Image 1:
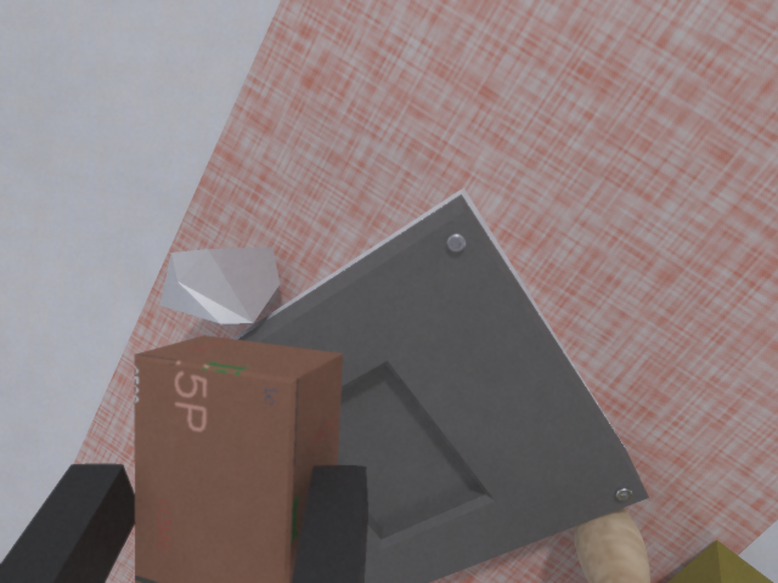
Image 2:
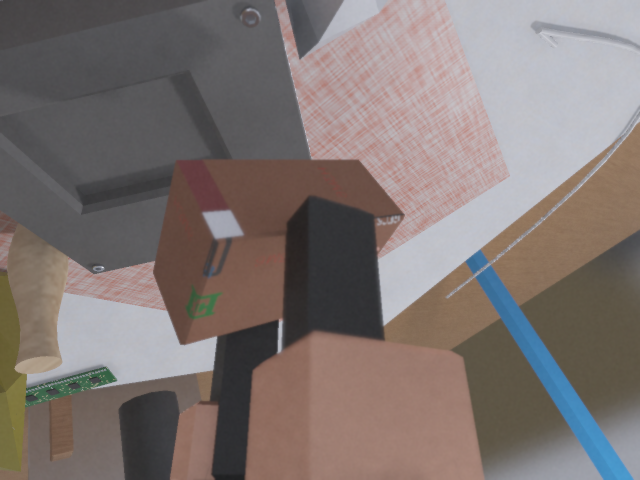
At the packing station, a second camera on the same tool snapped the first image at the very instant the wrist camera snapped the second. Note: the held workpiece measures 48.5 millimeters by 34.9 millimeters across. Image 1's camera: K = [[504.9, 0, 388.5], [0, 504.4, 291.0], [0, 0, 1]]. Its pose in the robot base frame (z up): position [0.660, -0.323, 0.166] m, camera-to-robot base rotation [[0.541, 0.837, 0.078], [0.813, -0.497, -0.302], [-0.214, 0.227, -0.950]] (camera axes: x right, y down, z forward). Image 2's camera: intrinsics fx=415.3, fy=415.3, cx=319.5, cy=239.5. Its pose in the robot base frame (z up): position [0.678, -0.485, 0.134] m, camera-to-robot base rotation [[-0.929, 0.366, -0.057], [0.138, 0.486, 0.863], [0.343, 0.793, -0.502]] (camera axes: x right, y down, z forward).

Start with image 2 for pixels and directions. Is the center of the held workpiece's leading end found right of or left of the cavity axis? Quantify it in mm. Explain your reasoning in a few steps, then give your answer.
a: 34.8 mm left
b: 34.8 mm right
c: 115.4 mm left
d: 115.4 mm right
Leading end at (258, 212), cavity at (126, 154)
Gap along the axis ≈ 31.8 mm
Pushed straight in, it lands at (248, 124)
Its miss has a component of 122.7 px right
Scale that way ≈ 3.53 px/mm
Offset = 122.7 / 3.53 = 34.8 mm
=> b
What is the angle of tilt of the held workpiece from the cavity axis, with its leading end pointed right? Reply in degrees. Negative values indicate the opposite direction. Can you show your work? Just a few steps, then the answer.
Leading end at (258, 212)
10 mm back along its center line: (274, 240)
If it were straight, that would be at (261, 245)
The difference has a component of 12.5 px right
At about 4.04 px/mm, that's 12.5 / 4.04 = 3.1 mm
Its back end leans asin(3.1 / 10) = 18° that way, so its leading end points left
=> -18
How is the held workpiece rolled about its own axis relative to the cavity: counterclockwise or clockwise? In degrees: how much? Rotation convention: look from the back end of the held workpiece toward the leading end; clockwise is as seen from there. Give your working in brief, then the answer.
Across its leading end, its midline runs from (165, 220) to (329, 205)
Matched to the cavity, that would run from (174, 257) to (336, 169)
So it's rolled about 35° clockwise
=> 35° clockwise
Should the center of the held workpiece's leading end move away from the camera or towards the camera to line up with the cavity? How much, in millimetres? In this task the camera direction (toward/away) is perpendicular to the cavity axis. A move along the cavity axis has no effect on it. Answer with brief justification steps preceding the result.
Image 2: leading end at (258, 212), cavity at (126, 154)
Image 1: leading end at (269, 446), cavity at (382, 464)
Let g be the gap along the axis, d the offset away from image 2's camera, and s the offset to the right in image 2
s ≈ 34.7 mm
In image 2 it looks 9.3 mm out along the axis: 0.74 g + 0.66 d - 0.11 s = 9.3
In image 1 it looks -26.5 mm across the axis (right is positive): 0.94 d - 0.34 s = -26.5
Solving: g = 31.7 mm, d = -15.6 mm
=> 15.6 mm away
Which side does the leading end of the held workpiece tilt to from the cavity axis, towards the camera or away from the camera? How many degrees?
8° away
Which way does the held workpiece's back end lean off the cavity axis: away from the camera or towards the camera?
Towards
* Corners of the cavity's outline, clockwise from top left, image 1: (278, 428), (385, 369), (486, 499), (380, 544)
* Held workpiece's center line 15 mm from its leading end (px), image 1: (230, 474)
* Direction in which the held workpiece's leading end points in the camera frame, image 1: [0.29, -0.09, 0.95]
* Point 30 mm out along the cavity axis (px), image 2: (118, 238)
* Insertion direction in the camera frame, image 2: [-0.17, -0.85, 0.50]
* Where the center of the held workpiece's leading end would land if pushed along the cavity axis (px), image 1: (305, 373)
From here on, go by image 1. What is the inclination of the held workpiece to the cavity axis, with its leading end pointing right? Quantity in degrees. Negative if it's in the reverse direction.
15
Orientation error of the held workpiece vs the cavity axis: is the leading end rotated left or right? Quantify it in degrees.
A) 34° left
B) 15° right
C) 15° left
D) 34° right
B
